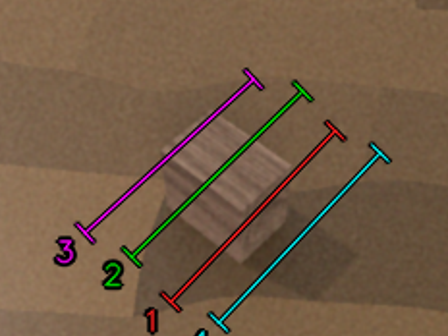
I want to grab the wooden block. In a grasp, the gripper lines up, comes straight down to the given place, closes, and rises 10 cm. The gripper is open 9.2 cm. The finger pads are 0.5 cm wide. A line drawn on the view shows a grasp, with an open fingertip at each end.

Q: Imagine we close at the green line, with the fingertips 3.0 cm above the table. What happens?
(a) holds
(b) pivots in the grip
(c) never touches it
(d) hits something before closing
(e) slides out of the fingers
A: a
